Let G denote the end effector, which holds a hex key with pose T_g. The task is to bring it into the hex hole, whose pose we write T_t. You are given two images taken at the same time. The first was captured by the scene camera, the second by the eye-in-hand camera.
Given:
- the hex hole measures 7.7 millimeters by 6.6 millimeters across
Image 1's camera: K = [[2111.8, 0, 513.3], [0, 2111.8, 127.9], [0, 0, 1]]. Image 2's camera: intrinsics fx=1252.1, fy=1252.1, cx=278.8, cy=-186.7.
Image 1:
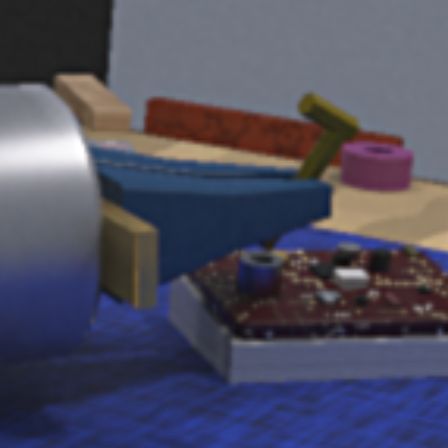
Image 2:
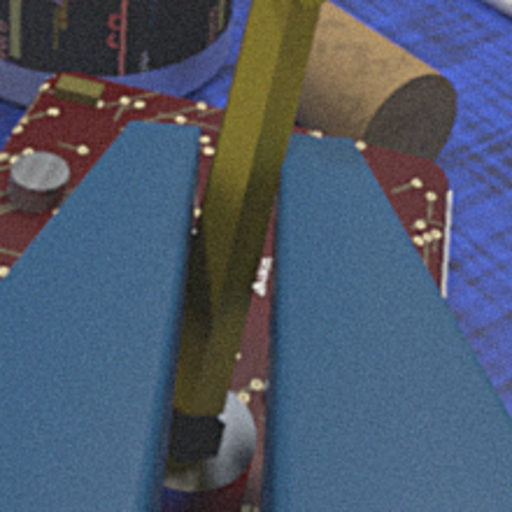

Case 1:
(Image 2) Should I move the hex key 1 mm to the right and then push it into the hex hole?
No. Swing the hex key's rear end 3° to the left and 28° toward the viewer, pivoting on its tip. Roll it 10° clockwise, as seen from its rear end. Then make that move, and push it straight in.
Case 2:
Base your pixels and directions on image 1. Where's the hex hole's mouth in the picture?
(261, 258)
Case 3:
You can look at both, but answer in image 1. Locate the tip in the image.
(261, 245)
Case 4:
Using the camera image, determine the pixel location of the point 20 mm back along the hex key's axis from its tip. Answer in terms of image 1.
(299, 188)
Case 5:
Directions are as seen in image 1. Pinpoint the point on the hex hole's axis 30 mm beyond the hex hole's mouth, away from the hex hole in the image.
(273, 160)
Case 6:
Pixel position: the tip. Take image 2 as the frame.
(188, 403)
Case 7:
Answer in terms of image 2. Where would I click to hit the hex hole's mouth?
(188, 430)
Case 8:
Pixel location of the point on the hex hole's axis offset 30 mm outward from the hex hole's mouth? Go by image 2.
(237, 176)
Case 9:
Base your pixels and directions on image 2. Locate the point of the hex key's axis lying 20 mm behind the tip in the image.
(240, 190)
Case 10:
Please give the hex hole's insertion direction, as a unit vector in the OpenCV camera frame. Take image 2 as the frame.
[-0.17, 0.91, 0.37]
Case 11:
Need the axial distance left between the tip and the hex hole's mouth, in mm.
4 mm
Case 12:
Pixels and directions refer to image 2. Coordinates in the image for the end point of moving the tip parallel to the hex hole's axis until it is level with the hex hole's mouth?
(183, 432)
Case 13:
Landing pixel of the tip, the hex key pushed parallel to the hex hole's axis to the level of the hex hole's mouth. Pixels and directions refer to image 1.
(260, 258)
